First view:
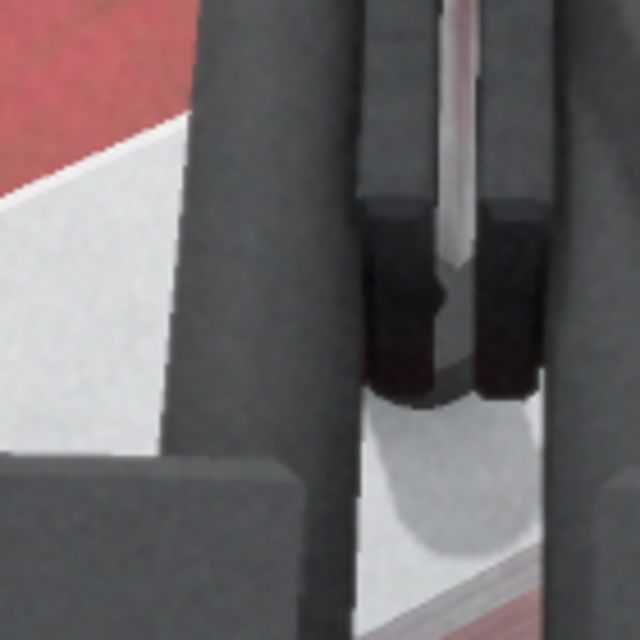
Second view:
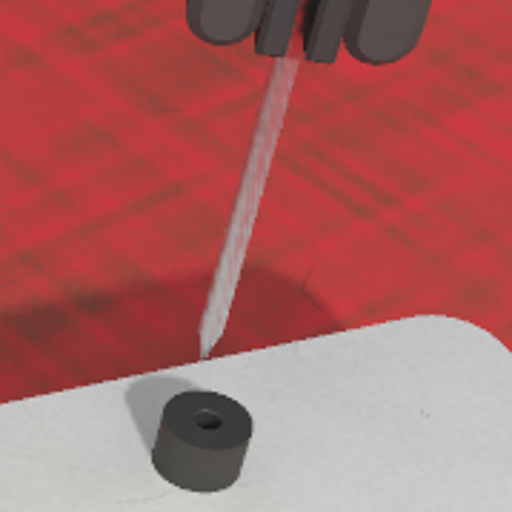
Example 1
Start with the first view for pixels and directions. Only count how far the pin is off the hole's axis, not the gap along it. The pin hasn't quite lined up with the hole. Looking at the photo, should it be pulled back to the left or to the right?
It should be pulled back to the left.

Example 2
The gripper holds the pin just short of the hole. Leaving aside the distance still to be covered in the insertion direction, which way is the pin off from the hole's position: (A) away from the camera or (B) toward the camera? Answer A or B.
B

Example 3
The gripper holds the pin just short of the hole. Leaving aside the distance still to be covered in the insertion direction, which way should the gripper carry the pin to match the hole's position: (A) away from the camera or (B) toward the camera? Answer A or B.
A
